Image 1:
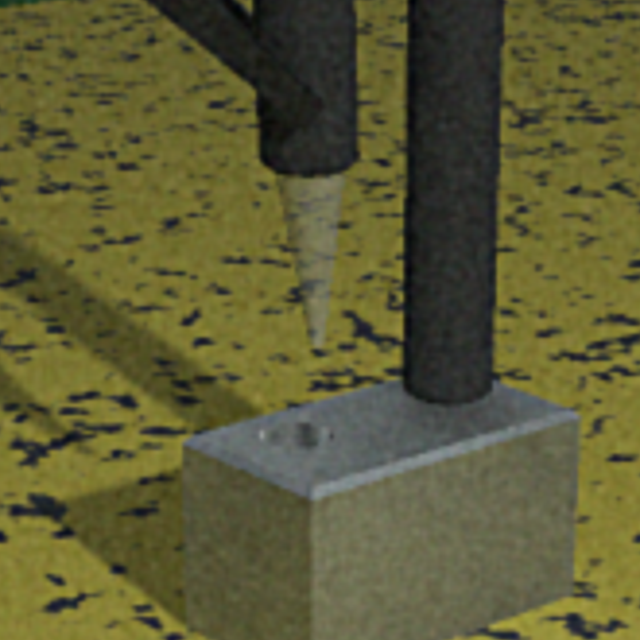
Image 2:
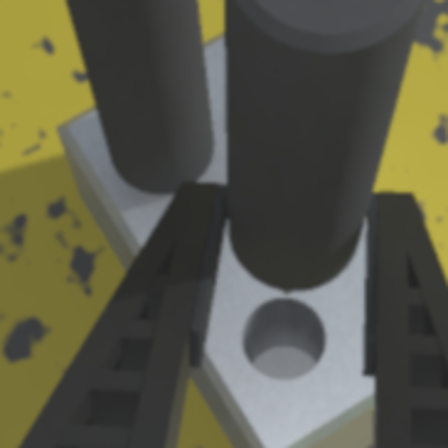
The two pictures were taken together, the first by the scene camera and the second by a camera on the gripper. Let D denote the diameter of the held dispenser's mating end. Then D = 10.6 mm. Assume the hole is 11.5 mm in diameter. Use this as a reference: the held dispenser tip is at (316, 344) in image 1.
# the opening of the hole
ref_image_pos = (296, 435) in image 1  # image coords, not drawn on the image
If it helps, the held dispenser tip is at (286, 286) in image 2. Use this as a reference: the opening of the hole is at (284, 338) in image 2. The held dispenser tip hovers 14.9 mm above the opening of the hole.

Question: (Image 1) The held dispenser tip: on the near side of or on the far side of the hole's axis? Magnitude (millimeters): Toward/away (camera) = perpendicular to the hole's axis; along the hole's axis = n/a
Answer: far side, 0.1 mm
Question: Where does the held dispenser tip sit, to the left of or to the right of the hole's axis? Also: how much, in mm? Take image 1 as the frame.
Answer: right, 3.1 mm
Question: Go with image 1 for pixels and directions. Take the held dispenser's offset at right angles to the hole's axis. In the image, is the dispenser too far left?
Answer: No
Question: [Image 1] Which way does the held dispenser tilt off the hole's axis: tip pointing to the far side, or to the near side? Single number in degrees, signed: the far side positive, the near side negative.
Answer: 2.0
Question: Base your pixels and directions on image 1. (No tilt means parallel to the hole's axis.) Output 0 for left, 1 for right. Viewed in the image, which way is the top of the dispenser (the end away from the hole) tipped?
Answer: 0
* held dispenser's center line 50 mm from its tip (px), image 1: (304, 18)
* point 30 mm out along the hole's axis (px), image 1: (295, 248)
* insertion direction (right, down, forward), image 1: [-0.05, 0.88, 0.48]
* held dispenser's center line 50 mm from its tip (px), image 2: (301, 172)
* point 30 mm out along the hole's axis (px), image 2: (283, 278)
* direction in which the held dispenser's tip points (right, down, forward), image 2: [-0.02, 0.34, 0.94]
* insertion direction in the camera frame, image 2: [0.01, 0.38, 0.93]
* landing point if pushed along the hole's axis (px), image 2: (286, 316)
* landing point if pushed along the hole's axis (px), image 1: (316, 435)
